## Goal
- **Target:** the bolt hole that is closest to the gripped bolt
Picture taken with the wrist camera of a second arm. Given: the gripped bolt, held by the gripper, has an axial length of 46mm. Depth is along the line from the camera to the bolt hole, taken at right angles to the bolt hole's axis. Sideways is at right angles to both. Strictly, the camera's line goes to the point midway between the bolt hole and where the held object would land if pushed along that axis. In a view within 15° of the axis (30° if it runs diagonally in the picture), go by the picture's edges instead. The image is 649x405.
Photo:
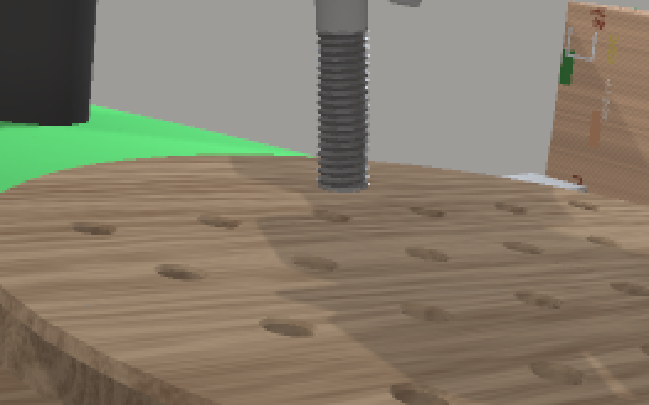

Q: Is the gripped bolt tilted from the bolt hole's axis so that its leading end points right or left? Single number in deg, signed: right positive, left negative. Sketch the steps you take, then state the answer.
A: Leading end at (343, 186)
20 mm back along its center line: (342, 53)
If it were straight, that would be at (358, 53)
The difference has a component of 16.1 px left
At about 6.73 px/mm, that's 16.1 / 6.73 = 2.4 mm
Its rear end leans asin(2.4 / 20) = 7° that way, so its leading end points right
Final answer: +7
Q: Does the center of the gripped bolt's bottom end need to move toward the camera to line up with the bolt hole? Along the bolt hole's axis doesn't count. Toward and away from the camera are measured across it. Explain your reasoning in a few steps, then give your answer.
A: Leading end at (343, 186), bolt hole at (289, 326)
Gap along the axis ≈ 24.9 mm
Pushed straight in, it lands at (320, 344)
Its miss has a component of 12.2 px toward the camera
Scale that way ≈ 1.88 px/mm
Offset = 12.2 / 1.88 = 6.5 mm
Final answer: No
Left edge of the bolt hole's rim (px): (263, 323)
